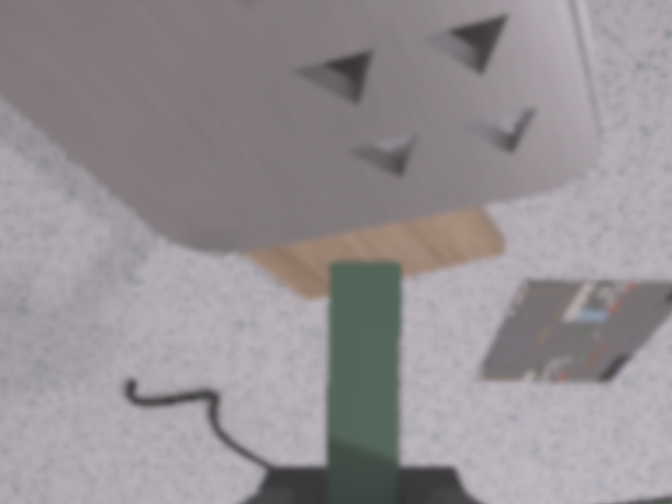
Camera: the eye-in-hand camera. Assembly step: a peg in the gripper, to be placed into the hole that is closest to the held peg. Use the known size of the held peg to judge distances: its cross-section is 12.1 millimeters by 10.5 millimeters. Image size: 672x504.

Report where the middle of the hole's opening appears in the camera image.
(341, 76)

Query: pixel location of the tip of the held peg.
(365, 267)

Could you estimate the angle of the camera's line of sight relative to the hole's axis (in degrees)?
53

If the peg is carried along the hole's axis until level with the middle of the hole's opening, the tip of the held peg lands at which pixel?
(363, 97)

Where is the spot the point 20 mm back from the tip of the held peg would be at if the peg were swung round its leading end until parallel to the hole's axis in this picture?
(366, 379)

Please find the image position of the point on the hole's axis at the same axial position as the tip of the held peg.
(342, 252)

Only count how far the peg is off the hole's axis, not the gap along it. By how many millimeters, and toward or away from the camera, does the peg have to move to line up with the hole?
6 mm toward the camera.

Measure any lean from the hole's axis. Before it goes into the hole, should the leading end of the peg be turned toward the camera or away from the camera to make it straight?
away

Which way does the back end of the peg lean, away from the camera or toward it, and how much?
Away from the camera, 2 degrees.

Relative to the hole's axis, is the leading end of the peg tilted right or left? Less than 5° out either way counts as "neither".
neither

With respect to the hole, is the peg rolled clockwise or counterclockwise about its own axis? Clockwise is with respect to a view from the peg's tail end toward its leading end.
clockwise

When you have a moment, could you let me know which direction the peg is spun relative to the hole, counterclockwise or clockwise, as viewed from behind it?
Clockwise
